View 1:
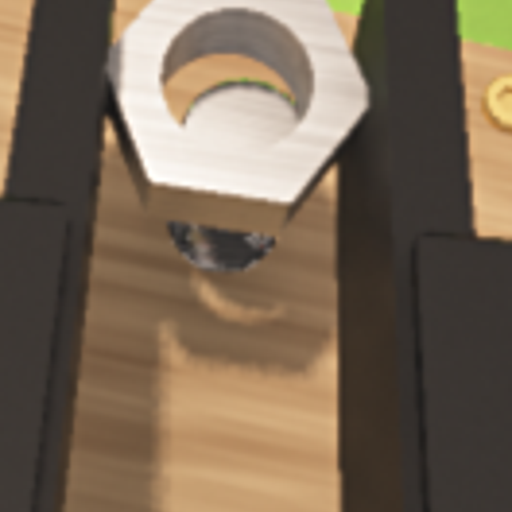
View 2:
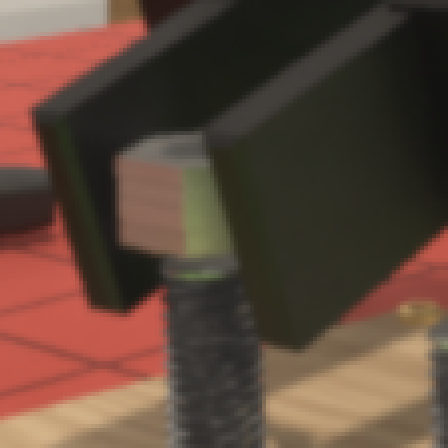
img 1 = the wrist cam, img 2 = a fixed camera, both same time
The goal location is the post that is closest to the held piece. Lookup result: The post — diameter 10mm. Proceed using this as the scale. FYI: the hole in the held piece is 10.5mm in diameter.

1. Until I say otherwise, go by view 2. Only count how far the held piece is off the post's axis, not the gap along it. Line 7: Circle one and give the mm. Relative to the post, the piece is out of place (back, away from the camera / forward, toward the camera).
Forward, toward the camera, 1.2 mm
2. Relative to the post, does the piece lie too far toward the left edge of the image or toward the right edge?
It lies too far toward the right edge.
